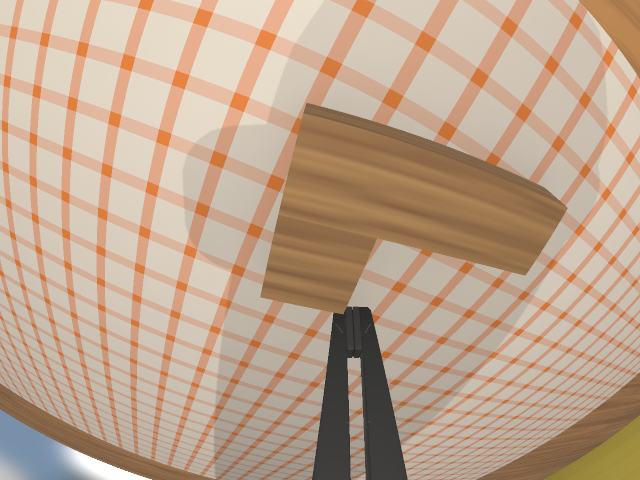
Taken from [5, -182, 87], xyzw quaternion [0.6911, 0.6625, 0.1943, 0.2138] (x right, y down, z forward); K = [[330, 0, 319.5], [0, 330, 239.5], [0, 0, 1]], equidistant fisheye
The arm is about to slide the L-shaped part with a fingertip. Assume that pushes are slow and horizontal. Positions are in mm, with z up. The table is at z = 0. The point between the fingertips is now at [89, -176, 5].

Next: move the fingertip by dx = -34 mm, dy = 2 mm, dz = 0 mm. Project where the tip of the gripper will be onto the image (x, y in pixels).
[360, 229]

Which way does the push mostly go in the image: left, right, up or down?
up

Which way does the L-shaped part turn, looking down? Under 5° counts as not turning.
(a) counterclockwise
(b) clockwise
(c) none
b
